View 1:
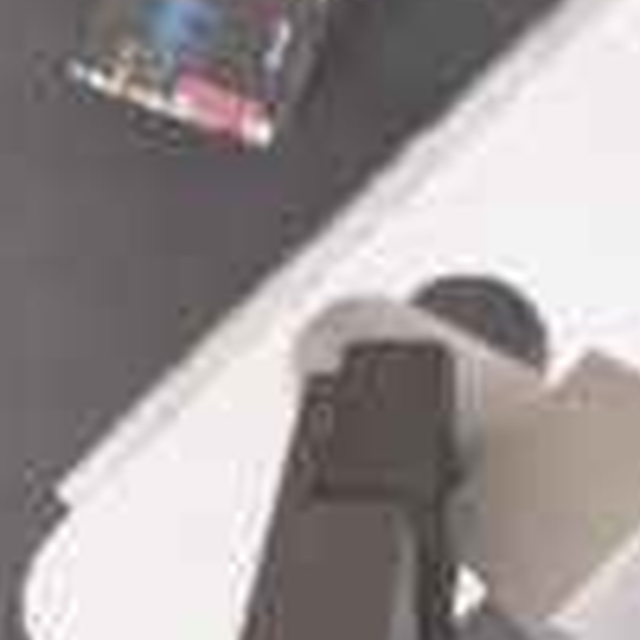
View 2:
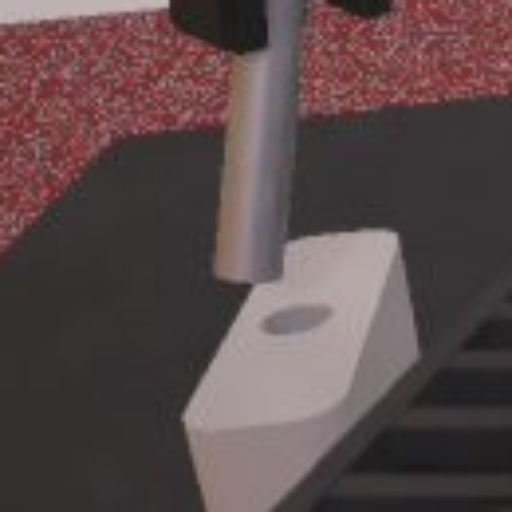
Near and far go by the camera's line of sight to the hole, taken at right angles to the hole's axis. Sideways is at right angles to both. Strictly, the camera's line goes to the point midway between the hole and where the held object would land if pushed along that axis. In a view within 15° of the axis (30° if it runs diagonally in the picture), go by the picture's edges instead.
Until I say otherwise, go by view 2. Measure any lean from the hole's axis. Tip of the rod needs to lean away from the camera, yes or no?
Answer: Yes

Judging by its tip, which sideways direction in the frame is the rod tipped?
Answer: Left

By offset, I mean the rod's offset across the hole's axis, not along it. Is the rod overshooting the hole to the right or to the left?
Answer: left

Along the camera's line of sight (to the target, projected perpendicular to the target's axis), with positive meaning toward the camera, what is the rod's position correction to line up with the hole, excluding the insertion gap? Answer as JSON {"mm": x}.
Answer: {"mm": -3.3}

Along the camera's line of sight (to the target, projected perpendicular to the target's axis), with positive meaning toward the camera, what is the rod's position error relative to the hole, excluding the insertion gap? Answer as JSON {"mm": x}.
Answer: {"mm": 3.3}
